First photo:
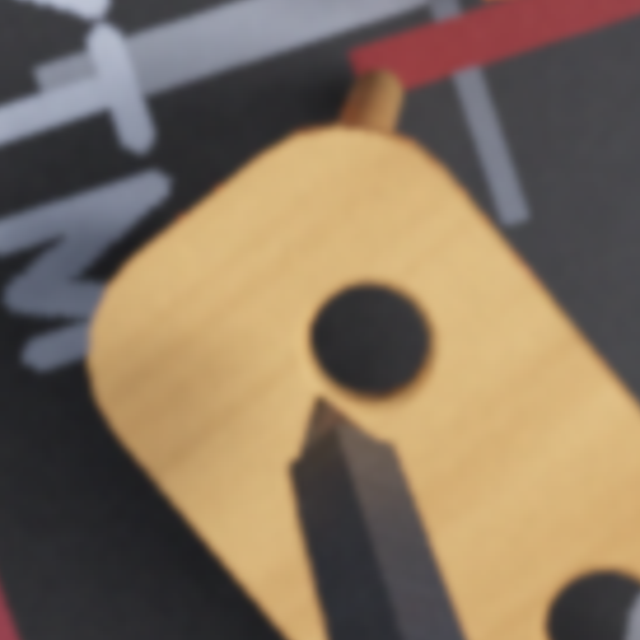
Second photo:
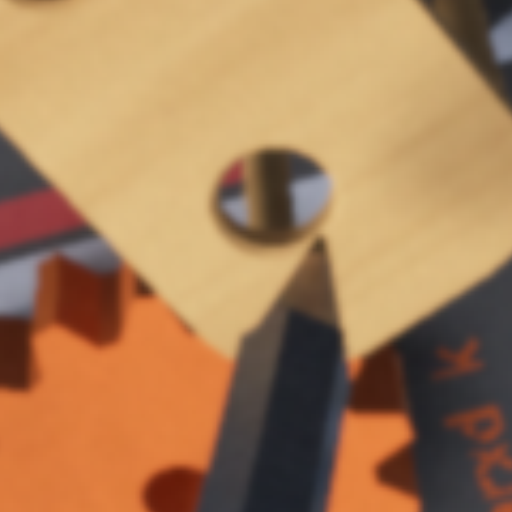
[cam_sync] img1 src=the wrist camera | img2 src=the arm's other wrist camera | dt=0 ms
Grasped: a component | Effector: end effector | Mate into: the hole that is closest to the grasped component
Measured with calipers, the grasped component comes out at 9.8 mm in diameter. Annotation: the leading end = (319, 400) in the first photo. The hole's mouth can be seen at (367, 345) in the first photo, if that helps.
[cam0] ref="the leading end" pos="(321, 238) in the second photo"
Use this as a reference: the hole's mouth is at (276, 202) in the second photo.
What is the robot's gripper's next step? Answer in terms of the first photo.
Swing the component's rear end 9.5 degrees to the left and 3.4 degrees toward the top of the picture, pivoting on its leading end. Move the component 0.003 m to the right and 0.002 m toward the top of the picture. Then push it straight in.
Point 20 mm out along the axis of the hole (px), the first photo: (353, 405)
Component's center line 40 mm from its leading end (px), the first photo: (374, 577)
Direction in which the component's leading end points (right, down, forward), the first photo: [-0.17, -0.17, 0.97]
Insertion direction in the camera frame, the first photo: [0.00, -0.11, 0.99]
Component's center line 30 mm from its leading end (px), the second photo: (283, 419)
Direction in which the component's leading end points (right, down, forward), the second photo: [0.17, -0.45, 0.88]
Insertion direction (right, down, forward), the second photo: [0.00, -0.51, 0.86]
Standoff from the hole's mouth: 0.010 m
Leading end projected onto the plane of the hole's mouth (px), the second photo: (314, 181)
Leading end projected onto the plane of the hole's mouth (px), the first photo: (328, 370)
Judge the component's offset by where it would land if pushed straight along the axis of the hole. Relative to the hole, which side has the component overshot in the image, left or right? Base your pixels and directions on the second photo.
Right
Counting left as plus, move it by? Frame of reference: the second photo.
4 mm
